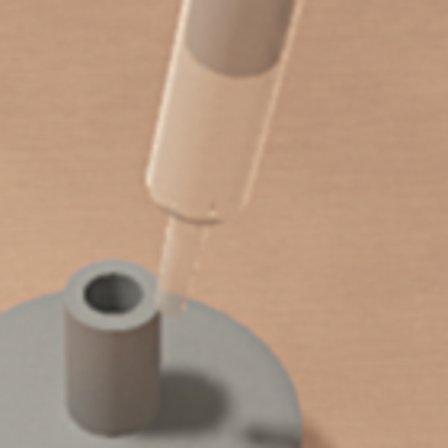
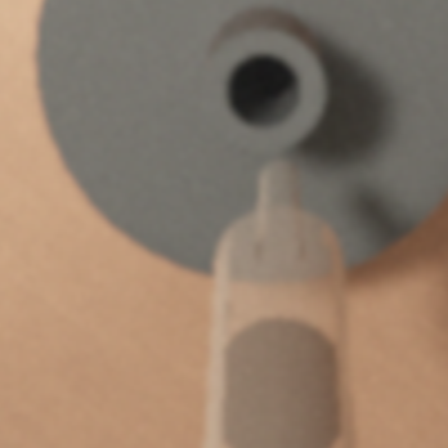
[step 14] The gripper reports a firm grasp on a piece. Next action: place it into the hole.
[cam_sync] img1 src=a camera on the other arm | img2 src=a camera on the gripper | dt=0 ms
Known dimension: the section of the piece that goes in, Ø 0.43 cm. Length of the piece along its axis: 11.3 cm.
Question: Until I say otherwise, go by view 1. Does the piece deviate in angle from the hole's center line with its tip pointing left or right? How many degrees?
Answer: Left, 7.1°
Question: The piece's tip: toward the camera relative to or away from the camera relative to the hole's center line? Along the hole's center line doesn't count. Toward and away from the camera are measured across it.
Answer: Toward
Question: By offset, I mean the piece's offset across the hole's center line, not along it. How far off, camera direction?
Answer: 4.4 mm too close to the camera.
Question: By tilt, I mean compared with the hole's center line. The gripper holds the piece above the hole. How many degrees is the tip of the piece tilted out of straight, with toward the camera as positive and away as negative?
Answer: -7.3°
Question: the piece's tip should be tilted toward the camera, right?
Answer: yes
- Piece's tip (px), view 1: (169, 304)
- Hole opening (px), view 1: (113, 294)
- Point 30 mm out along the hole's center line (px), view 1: (113, 86)
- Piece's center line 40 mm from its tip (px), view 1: (230, 51)
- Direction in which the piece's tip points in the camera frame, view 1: [-0.13, 0.52, 0.84]
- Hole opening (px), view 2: (263, 90)
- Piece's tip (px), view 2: (279, 178)
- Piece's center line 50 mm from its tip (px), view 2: (280, 426)
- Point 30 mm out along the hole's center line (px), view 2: (261, 146)
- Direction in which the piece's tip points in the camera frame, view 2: [0.01, -0.36, 0.93]
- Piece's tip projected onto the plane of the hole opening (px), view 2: (279, 172)
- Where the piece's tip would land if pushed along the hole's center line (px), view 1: (169, 323)
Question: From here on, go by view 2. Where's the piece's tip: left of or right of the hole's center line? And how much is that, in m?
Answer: Right, 0.0015 m
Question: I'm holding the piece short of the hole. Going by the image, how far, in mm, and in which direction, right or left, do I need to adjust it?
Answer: 1.5 mm, left
